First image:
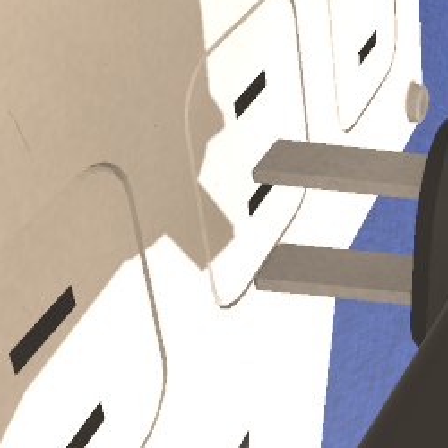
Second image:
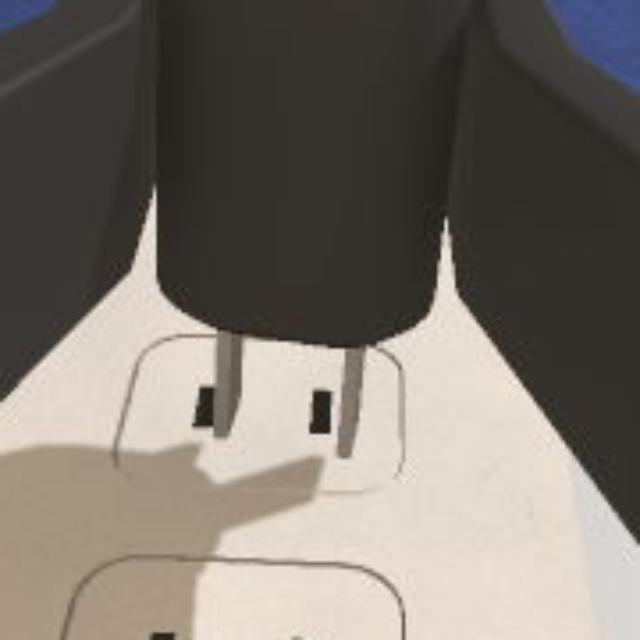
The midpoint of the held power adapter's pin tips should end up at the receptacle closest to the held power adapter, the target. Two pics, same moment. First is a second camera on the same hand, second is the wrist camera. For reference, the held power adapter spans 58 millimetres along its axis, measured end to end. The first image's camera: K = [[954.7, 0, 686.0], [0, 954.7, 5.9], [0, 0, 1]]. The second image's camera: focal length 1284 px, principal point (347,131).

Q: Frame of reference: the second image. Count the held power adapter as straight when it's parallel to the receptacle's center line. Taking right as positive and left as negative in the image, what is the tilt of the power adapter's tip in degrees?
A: -3°
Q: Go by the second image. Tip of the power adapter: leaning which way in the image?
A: Left
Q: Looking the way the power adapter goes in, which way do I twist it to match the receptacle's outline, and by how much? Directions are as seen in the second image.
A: Counterclockwise, 6°
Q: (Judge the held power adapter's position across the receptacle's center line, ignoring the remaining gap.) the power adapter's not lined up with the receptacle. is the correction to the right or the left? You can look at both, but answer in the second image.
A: to the left
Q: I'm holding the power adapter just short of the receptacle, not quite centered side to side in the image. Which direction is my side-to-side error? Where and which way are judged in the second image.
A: Rightward.
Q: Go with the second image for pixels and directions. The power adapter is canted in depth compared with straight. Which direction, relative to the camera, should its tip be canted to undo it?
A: Away from the camera
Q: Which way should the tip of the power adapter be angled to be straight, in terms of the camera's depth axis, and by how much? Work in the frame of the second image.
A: Away from the camera, 3°
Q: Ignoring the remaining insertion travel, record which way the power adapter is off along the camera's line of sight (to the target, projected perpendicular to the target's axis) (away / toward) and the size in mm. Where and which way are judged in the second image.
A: Toward, 7.7 mm
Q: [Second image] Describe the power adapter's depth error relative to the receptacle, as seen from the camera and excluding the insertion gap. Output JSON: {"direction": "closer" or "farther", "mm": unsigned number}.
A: {"direction": "closer", "mm": 7.7}
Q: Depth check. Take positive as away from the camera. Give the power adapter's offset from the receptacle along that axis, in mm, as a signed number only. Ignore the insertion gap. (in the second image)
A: -7.7
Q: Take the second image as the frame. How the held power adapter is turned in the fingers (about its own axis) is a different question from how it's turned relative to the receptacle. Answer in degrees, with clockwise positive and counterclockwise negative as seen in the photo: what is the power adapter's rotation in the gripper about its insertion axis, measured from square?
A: +8°
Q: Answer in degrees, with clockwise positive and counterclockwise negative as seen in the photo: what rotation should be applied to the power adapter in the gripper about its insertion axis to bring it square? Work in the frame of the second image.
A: -8°
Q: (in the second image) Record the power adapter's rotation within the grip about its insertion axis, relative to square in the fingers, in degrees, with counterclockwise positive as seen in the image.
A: -8°
